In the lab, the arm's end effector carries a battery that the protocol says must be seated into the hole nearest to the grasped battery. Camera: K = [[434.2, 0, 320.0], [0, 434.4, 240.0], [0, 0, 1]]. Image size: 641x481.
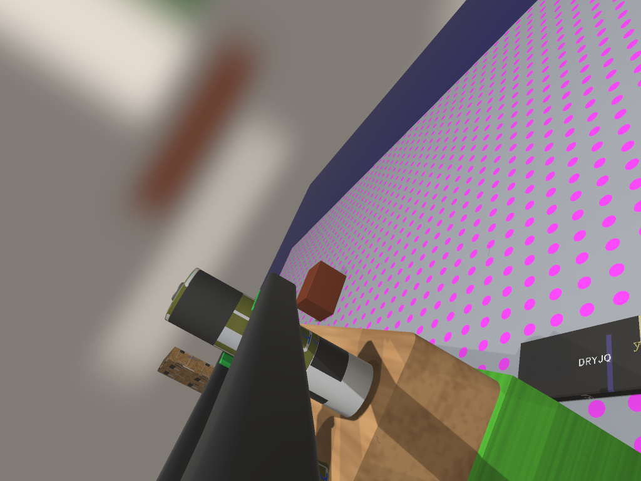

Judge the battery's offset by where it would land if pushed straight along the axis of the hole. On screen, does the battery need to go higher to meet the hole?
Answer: Yes
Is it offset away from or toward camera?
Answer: Toward
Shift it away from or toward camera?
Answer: Away
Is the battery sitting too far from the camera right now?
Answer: No
